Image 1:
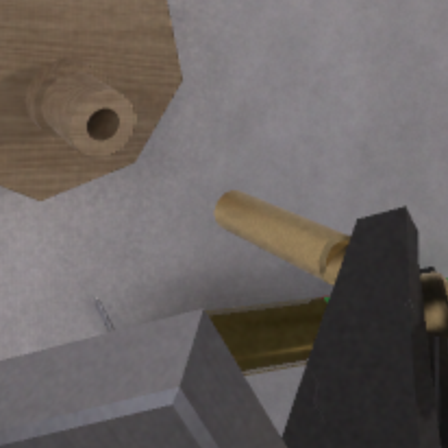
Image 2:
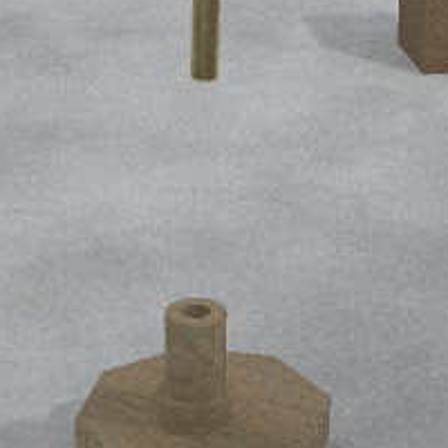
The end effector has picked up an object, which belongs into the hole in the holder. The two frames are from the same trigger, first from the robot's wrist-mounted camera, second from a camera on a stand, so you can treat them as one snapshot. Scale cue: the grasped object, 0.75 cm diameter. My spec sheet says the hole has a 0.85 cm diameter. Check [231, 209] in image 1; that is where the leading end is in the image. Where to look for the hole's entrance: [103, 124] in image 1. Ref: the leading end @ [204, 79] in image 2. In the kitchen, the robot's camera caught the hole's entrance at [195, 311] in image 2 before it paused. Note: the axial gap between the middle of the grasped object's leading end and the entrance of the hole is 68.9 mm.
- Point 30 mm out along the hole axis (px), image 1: [147, 157]
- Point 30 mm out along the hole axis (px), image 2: [196, 212]
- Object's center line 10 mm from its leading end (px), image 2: [205, 43]
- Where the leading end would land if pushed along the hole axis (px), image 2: [202, 310]
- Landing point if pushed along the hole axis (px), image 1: [109, 120]
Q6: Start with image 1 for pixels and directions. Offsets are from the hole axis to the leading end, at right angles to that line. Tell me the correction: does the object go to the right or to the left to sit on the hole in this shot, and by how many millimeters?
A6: To the left, 1.6 millimeters
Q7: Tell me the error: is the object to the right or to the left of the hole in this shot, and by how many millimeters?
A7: To the right, 1.6 millimeters
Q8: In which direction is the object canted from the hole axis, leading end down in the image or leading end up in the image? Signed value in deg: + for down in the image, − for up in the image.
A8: +9
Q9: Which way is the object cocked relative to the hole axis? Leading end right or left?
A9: Right
